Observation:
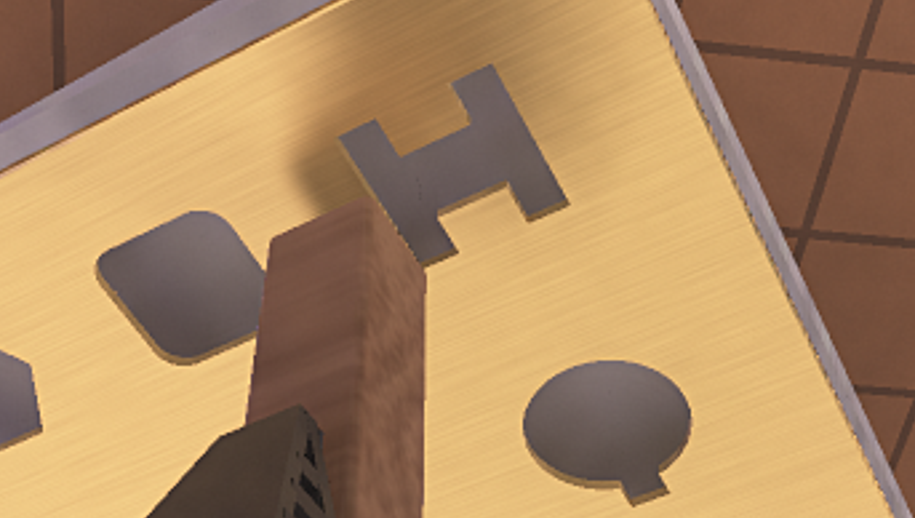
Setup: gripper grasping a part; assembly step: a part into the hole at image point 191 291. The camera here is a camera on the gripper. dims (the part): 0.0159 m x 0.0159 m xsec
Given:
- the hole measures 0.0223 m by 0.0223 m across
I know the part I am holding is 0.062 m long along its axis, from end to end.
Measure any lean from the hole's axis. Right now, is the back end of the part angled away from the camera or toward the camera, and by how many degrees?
Away from the camera, 4 degrees
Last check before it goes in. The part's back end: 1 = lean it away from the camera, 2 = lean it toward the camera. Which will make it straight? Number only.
2
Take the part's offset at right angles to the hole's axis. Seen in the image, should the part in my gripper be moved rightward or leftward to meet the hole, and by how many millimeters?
Leftward, 20 mm
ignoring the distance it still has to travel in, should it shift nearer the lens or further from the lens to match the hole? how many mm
further from the lens, 17 mm
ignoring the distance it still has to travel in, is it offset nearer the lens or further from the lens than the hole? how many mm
nearer the lens, 17 mm
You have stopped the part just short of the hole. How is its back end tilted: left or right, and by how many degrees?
Right, 3°
